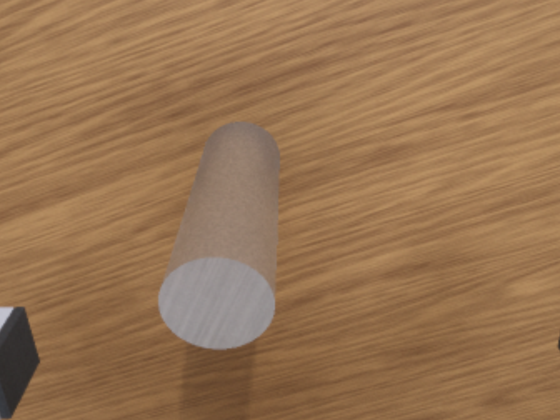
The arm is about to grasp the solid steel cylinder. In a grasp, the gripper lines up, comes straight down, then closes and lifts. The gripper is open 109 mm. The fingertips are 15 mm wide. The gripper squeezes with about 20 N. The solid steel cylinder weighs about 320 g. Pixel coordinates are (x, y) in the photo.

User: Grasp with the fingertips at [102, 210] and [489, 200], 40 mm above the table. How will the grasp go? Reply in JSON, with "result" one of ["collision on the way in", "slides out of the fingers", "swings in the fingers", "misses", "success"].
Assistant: {"result": "success"}
